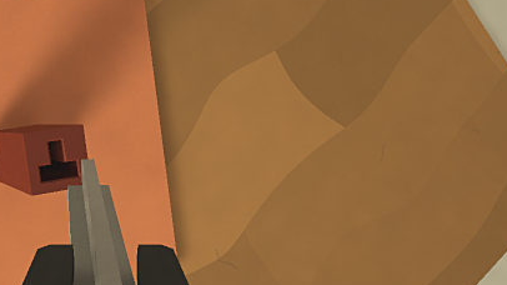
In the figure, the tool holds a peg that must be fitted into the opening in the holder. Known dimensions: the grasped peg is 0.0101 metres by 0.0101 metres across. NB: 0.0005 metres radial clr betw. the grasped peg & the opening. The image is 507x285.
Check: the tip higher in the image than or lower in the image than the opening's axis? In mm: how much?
Lower, 3 mm
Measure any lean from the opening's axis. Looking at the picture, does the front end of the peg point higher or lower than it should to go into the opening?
higher
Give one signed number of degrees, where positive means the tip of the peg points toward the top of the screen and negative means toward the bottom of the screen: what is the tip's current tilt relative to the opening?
10
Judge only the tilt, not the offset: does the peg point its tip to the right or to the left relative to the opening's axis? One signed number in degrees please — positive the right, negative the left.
14
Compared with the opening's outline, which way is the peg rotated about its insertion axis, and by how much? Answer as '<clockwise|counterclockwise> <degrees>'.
clockwise 6
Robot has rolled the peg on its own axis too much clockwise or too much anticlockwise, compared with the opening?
clockwise
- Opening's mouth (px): [57, 160]
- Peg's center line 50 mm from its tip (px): [98, 244]
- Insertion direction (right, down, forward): [-0.30, -0.07, 0.95]
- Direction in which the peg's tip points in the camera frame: [-0.06, -0.24, 0.97]
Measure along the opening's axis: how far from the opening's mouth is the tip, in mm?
Unclear from nearly end-on: roughly 27 to 50 mm. A side view would settle it.
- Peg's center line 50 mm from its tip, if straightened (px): [163, 197]
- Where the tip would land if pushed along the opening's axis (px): [54, 170]
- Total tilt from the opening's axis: 17°
